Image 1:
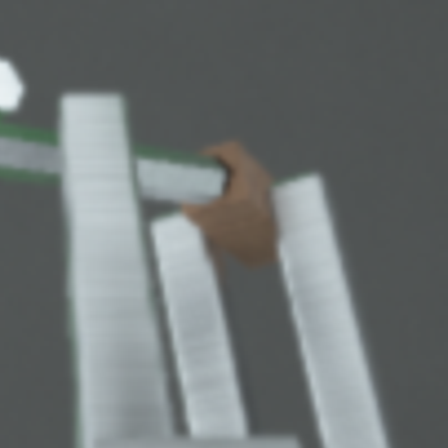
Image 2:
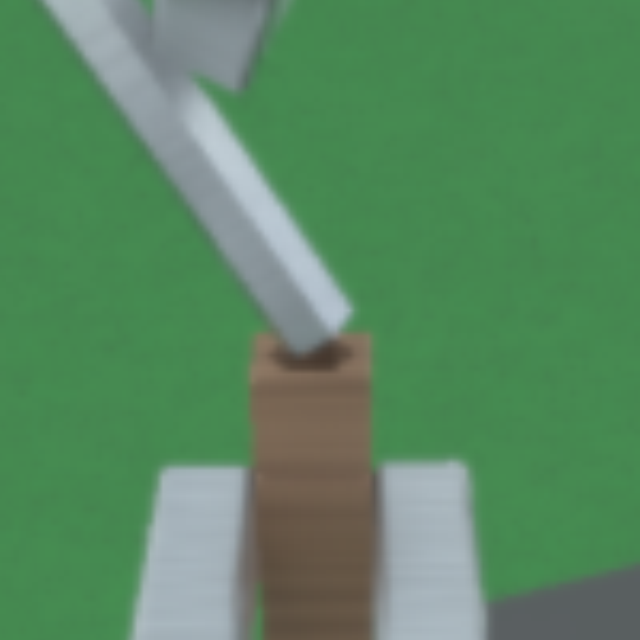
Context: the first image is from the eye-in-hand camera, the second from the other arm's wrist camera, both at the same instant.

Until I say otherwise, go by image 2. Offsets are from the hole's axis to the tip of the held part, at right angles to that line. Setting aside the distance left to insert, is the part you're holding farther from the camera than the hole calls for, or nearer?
Nearer

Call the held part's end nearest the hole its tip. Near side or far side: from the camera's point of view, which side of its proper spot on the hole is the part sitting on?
Near side

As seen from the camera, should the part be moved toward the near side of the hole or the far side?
far

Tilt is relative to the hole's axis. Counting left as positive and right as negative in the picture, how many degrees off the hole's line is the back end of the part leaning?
31°

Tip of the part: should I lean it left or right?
Left.
